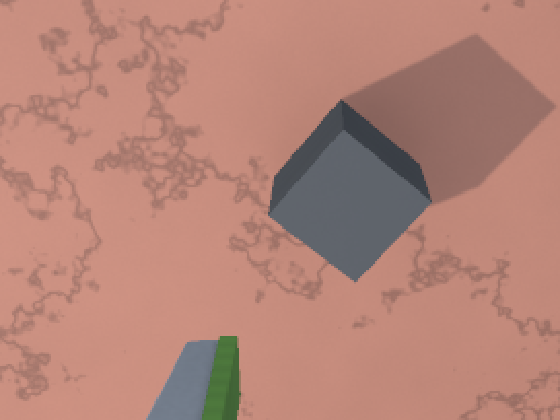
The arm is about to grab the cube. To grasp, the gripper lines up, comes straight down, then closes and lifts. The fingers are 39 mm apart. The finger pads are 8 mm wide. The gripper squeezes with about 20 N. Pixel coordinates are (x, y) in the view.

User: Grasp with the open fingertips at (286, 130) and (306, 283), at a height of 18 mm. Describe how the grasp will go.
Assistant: It slips out as the fingers close.
